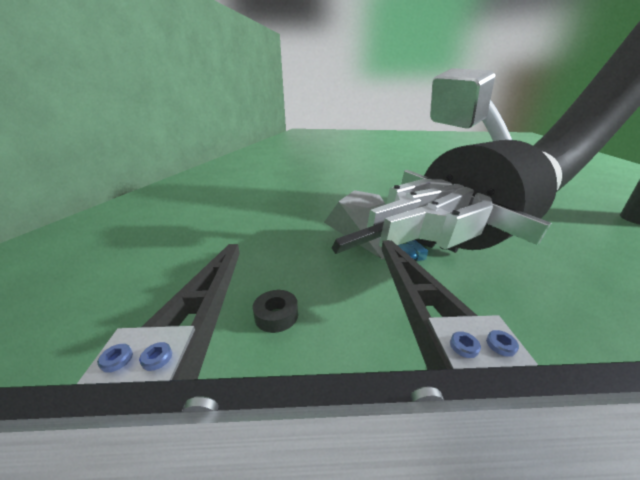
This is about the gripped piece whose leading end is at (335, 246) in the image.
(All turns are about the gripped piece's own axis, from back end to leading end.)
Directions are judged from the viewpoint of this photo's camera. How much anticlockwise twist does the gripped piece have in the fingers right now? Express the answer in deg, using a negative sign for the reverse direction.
-21.9
